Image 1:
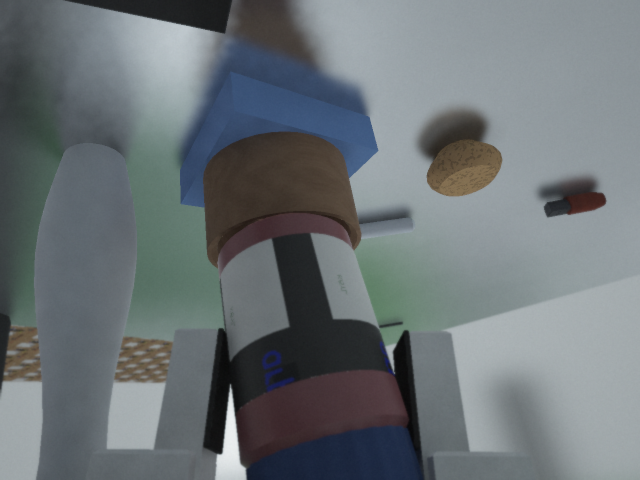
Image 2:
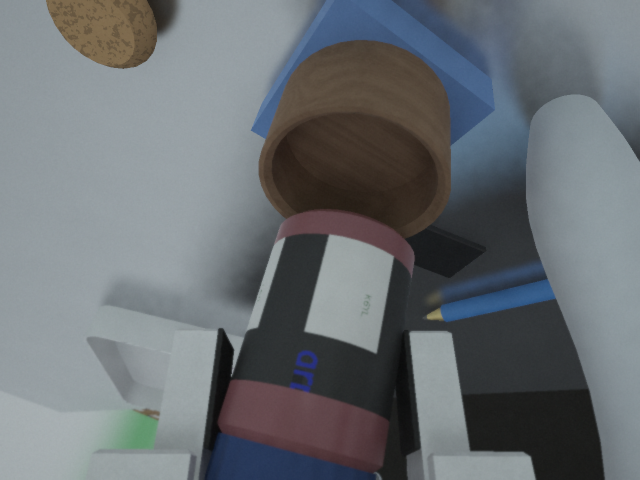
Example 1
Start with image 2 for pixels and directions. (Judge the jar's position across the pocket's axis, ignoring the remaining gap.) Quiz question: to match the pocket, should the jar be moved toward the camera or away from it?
Toward it
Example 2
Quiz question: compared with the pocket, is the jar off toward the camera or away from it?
Away from it
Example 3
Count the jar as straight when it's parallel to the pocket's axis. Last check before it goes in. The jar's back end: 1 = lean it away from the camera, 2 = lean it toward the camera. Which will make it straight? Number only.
2
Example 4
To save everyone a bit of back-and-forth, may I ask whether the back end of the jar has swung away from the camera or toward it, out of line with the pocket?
Away
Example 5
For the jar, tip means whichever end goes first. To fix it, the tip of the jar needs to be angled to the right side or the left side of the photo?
It needs to be angled to the left side.
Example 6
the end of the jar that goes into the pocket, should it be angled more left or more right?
left
